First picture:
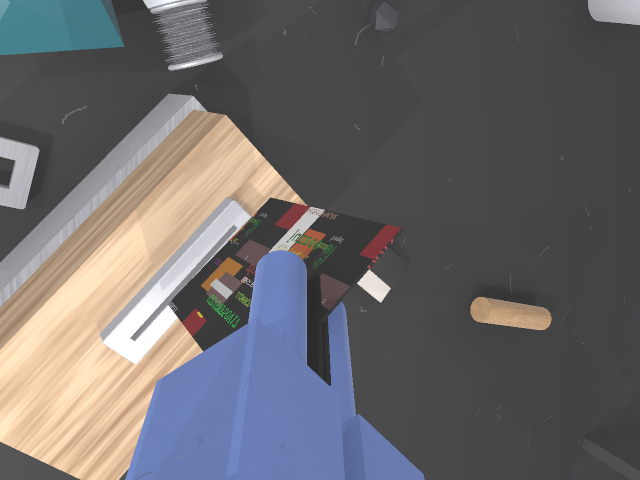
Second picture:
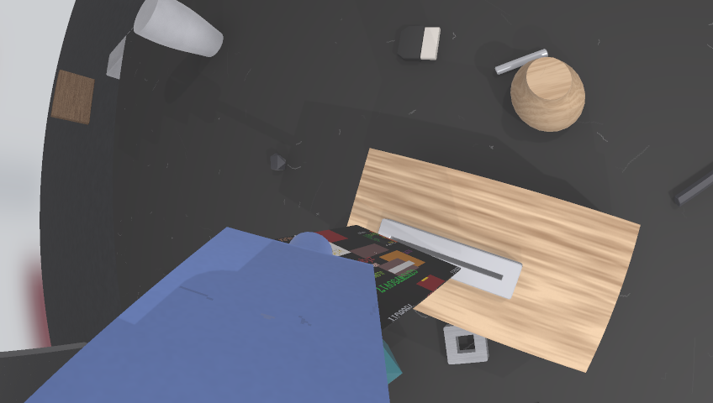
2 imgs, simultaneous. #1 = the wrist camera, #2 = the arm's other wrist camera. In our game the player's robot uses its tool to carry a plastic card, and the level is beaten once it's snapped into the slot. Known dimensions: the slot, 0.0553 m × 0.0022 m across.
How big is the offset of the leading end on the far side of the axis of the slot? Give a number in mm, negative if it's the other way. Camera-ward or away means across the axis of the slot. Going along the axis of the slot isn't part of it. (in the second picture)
15

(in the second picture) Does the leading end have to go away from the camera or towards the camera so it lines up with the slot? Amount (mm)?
Towards, 15 mm

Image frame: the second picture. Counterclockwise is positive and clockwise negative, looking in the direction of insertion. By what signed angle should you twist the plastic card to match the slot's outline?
+2°

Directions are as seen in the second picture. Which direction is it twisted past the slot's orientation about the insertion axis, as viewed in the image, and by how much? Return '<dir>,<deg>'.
clockwise,2

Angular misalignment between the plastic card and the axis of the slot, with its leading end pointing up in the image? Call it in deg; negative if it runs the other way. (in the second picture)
5

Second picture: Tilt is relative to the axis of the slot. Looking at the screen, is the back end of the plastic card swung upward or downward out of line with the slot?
downward

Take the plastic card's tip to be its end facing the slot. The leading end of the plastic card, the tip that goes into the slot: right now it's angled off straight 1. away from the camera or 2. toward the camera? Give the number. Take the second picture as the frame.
2
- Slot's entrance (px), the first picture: (185, 281)
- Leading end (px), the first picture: (221, 249)
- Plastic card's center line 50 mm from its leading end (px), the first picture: (270, 279)
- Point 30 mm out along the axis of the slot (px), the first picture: (213, 311)
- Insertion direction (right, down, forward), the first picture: [-0.50, -0.25, 0.83]
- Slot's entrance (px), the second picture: (444, 257)
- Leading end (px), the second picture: (406, 246)
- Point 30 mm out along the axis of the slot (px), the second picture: (424, 263)
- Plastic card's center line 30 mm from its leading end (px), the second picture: (374, 257)
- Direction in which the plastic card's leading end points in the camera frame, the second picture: [0.52, -0.04, 0.85]
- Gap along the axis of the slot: 5 mm
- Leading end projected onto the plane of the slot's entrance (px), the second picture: (409, 245)
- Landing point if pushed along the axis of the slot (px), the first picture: (216, 246)

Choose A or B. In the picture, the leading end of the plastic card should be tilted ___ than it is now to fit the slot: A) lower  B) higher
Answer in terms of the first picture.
B

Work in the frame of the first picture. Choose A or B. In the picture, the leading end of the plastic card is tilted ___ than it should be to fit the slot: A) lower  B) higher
A
